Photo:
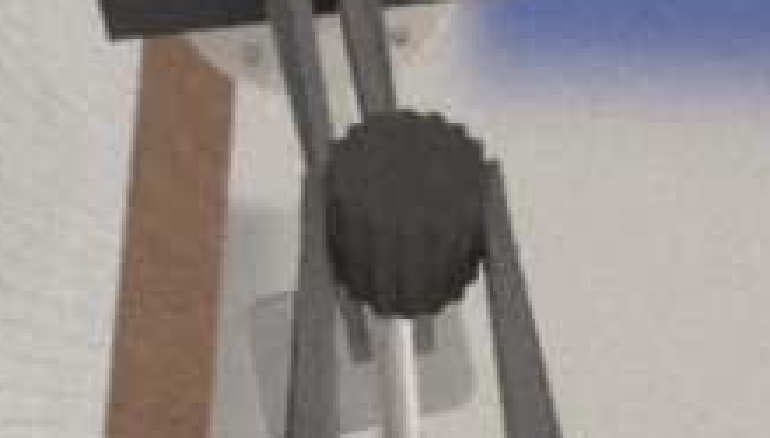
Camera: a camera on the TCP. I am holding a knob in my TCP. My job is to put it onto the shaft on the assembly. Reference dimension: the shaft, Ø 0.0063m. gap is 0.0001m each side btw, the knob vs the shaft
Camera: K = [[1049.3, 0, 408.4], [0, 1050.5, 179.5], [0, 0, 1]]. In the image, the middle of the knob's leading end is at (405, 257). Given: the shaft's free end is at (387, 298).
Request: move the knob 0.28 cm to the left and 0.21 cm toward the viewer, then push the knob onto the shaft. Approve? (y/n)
No. Tilt the knob's rear end 3° to the left and 8° toward the viewer, pivoting on its leading end. Then make that move, and guide it straight on.
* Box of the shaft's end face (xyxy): [363, 277, 411, 320]
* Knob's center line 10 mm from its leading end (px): (407, 204)
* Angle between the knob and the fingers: 93°
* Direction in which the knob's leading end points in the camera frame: [-0.02, 0.68, 0.74]
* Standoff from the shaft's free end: 0.67 cm
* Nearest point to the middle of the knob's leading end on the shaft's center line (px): (385, 273)
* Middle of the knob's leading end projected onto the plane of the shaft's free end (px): (407, 282)
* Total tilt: 8°
